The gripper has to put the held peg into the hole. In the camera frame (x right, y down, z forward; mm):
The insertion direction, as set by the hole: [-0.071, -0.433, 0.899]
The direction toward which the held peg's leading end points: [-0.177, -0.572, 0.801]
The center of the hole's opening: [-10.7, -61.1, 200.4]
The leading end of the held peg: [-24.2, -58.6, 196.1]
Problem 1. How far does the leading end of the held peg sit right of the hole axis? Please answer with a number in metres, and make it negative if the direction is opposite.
-0.0137
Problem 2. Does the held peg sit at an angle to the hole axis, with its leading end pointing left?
yes
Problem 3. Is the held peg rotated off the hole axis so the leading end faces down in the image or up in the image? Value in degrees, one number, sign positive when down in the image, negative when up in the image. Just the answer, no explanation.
-10
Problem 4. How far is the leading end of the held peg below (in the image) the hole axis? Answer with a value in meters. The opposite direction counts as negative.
+0.0004
